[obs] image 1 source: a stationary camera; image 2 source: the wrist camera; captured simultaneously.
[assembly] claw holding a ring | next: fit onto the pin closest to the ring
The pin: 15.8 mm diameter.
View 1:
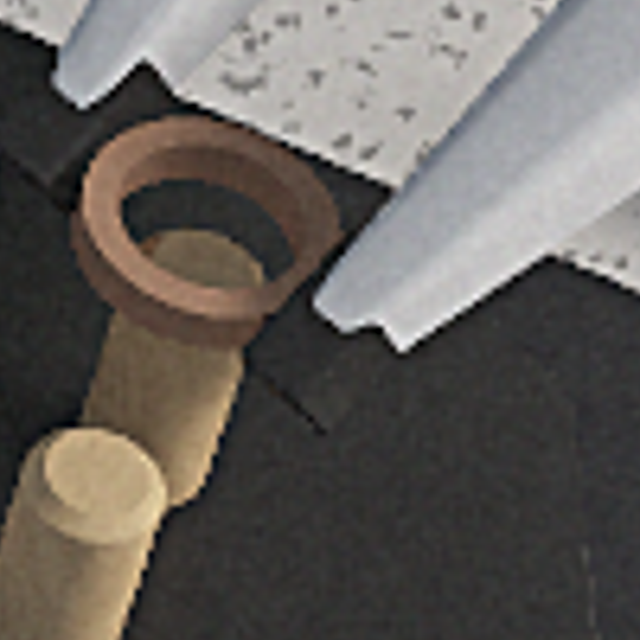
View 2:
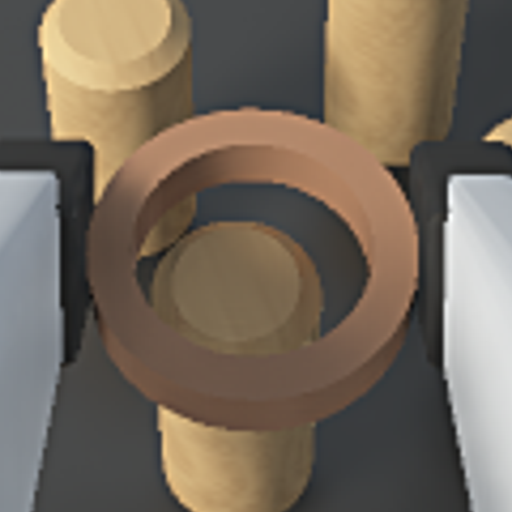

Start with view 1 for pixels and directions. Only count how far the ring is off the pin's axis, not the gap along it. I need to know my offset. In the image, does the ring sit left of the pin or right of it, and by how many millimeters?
Left of it, 1 mm
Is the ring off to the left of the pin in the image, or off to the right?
It's off to the left.
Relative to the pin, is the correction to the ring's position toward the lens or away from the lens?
Toward the lens
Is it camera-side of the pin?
No.
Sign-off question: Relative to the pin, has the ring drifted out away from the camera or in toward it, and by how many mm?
Out away from the camera, 1 mm
